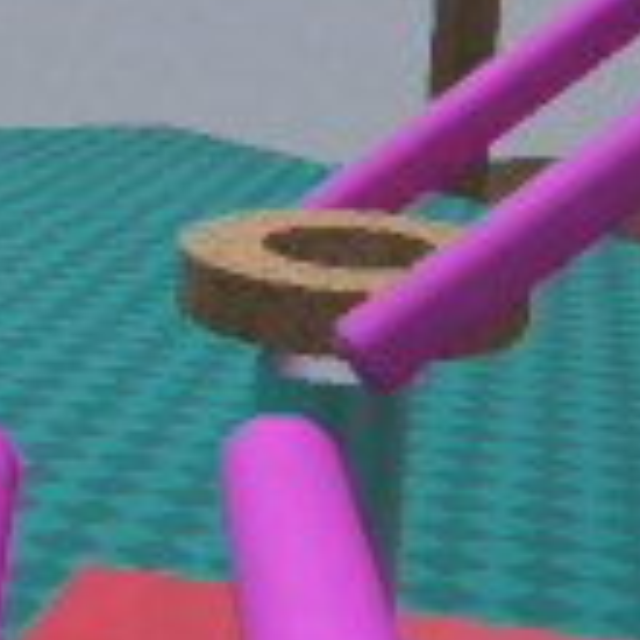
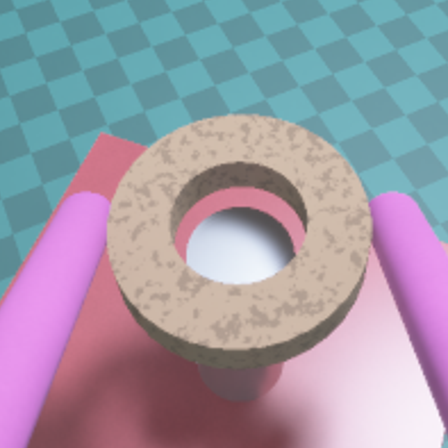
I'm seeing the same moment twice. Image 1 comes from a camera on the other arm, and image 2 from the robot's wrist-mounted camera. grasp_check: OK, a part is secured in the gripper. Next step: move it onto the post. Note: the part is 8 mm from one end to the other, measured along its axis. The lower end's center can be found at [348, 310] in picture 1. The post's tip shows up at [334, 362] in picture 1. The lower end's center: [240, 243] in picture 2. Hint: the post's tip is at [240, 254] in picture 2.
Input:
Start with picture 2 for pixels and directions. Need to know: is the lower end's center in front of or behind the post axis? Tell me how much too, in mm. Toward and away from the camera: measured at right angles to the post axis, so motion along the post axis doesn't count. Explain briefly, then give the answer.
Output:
Picture 2: lower end at [240, 243], post at [240, 254]
Picture 1: lower end at [348, 310], post at [334, 362]
Let g be the gap along the axis, d the offset away from picture 2's camera, and s the offset to the right in picture 2
s ≈ -0.1 mm
In picture 2 it looks 1.9 mm out along the axis: 0.46 g + 0.89 d = 1.9
In picture 1 it looks 6.8 mm out along the axis: 0.97 g - 0.05 d + 0.24 s = 6.8
Solving: g = 7.0 mm, d = -1.5 mm
=> 1.5 mm in front

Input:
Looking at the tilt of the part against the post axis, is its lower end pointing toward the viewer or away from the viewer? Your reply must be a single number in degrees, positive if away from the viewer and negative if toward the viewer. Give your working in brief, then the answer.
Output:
Lower end at [240, 243]
10 mm back along its center line: [238, 214]
If it were straight, that would be at [240, 215]
The difference has a component of 0.6 px away from the viewer
At about 5.17 px/mm, that's 0.6 / 5.17 = 0.1 mm
Its tail end leans asin(0.1 / 10) = 1° that way, so its lower end points toward the viewer
=> -1

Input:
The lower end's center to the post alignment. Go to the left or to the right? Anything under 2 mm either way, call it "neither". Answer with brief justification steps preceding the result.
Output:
Lower end at [240, 243], post at [240, 254]
Gap along the axis ≈ 7.0 mm
Pushed straight on, it lands at [240, 261]
Its miss has a component of 0.4 px to the left
Scale that way ≈ 5.36 px/mm
Offset = 0.4 / 5.36 = 0.1 mm
=> neither
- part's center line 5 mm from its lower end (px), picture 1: [351, 273]
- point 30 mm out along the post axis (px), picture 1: [349, 134]
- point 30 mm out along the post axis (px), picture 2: [241, 165]
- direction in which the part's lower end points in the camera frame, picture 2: [0.04, 0.66, 0.75]
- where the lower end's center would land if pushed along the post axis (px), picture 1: [345, 362]
